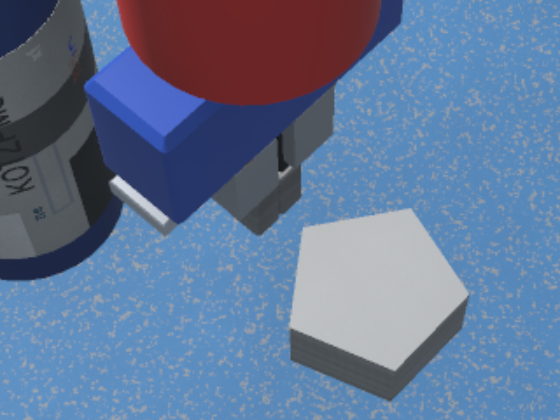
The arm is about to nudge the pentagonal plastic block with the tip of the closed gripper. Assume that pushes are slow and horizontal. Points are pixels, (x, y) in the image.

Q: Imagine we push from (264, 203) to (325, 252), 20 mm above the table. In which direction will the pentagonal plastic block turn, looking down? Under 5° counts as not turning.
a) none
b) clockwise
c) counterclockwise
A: a
